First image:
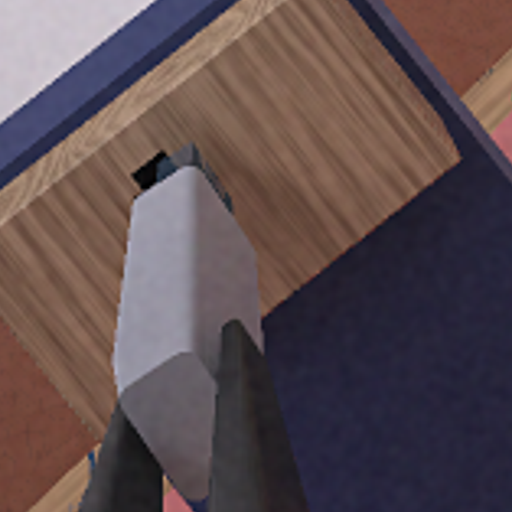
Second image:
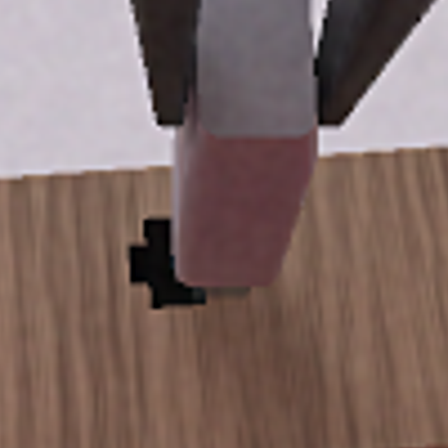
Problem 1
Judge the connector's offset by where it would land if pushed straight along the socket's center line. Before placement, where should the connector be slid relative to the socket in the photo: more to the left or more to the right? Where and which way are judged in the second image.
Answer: It should be slid more to the left.
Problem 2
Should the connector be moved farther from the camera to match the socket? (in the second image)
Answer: No
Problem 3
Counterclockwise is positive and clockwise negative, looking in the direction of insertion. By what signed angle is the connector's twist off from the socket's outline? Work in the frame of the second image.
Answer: -5°
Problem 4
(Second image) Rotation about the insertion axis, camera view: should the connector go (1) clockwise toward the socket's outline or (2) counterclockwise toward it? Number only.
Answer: 2
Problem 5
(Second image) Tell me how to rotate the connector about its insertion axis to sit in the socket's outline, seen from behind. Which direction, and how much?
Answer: Counterclockwise, 5 degrees
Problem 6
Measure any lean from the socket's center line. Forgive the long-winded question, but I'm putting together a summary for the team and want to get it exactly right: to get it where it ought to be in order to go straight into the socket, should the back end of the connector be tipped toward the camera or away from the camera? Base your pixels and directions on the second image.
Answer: Away
